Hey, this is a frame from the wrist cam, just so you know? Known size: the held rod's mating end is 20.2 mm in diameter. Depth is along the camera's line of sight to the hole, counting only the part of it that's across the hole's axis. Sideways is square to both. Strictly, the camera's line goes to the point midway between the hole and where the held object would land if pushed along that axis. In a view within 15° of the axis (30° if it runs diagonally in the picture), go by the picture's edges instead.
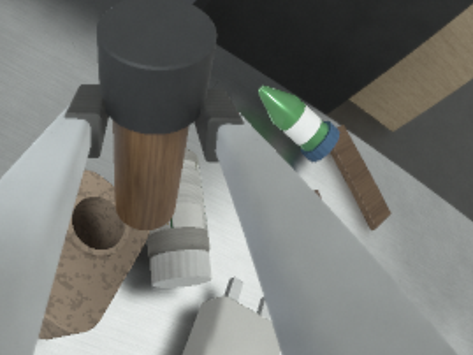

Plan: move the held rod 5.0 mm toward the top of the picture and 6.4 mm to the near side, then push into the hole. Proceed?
Not yet. Swing the held rod's back end 24 degrees toward the bottom of the picture and 14 degrees to the far side, pivoting on its tip. Then make that move, and guide it straight in.
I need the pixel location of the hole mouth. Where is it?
[98, 222]
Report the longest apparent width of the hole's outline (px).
56
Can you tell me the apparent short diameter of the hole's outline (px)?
49
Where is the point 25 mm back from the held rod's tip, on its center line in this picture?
[148, 163]
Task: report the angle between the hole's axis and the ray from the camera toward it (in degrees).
29
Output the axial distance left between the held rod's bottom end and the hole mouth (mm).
21.1
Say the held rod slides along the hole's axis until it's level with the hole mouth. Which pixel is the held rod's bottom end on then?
[118, 225]
